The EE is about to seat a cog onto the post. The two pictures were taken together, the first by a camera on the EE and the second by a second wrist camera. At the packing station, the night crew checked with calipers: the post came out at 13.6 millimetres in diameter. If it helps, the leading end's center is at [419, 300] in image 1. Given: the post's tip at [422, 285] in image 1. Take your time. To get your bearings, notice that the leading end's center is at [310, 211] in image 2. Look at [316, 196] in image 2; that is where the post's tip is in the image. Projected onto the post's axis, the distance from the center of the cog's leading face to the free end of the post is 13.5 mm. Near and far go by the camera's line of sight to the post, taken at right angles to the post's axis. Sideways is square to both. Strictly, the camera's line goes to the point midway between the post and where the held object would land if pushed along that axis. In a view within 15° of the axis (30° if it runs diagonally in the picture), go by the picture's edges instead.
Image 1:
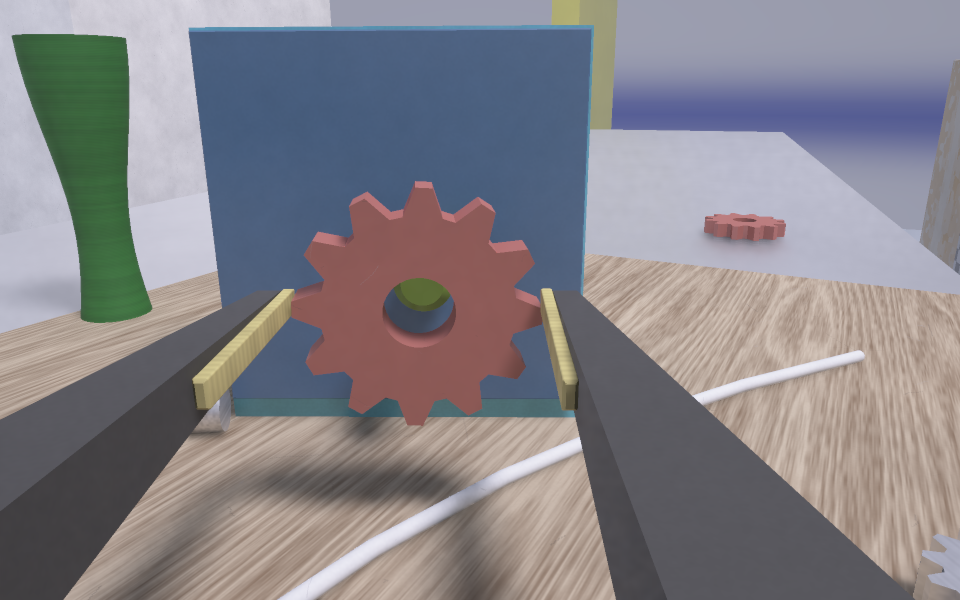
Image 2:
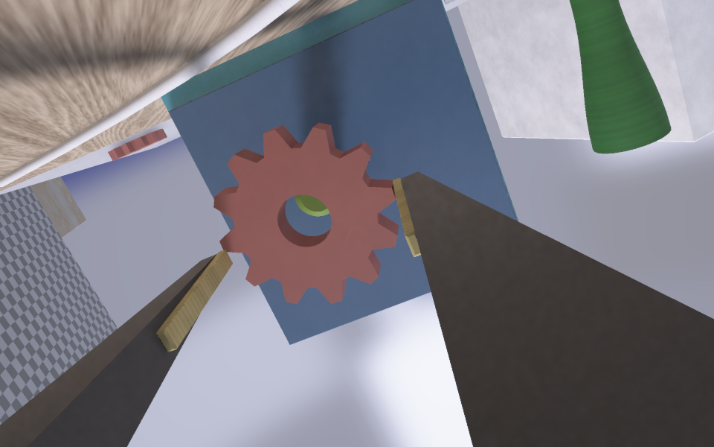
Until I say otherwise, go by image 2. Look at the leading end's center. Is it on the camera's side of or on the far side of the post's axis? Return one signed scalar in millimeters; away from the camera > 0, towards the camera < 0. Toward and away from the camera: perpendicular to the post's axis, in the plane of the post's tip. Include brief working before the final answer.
Image 2: leading end at [310, 211], post at [316, 196]
Image 1: leading end at [419, 300], post at [422, 285]
Let g be the gap along the axis, d the offset away from image 2's camera, and s the offset to the right in image 2
s ≈ -0.1 mm
In image 2 it looks 4.5 mm out along the axis: 0.26 g + 0.96 d = 4.5
In image 1 it looks 3.1 mm out along the axis: 0.29 g - 0.87 d - 0.39 s = 3.1
Solving: g = 13.6 mm, d = 1.0 mm
Answer: 1.0
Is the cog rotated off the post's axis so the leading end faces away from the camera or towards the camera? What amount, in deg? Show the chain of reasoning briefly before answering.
Leading end at [310, 211]
10 mm back along its center line: [302, 223]
If it were straight, that would be at [306, 222]
The difference has a component of 2.4 px away from the camera
At about 3.8 px/mm, that's 2.4 / 3.8 = 0.6 mm
Its tail end leans asin(0.6 / 10) = 3° that way, so its leading end points towards the camera
Answer: Towards, 3°
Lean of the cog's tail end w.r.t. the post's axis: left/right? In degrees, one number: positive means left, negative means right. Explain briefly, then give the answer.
Leading end at [310, 211]
10 mm back along its center line: [302, 223]
If it were straight, that would be at [306, 222]
The difference has a component of 3.4 px left
At about 4.02 px/mm, that's 3.4 / 4.02 = 0.8 mm
Its tail end leans asin(0.8 / 10) = 5° that way, so its leading end points right
Answer: 5
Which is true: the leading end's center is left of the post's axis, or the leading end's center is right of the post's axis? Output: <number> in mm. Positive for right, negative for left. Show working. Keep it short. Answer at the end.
Leading end at [310, 211], post at [316, 196]
Gap along the axis ≈ 13.5 mm
Pushed straight on, it lands at [315, 199]
Its miss has a component of 0.2 px left
Scale that way ≈ 3.43 px/mm
Offset = 0.2 / 3.43 = 0.1 mm
Answer: -0.1
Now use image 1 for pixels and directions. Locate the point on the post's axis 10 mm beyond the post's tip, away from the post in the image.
[417, 298]
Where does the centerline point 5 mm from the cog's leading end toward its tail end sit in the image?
[419, 308]
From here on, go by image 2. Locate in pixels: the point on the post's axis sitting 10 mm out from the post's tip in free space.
[313, 205]
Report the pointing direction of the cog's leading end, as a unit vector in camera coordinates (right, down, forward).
[0.12, -0.32, 0.94]
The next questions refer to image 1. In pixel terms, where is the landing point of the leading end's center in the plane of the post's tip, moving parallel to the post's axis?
[425, 282]
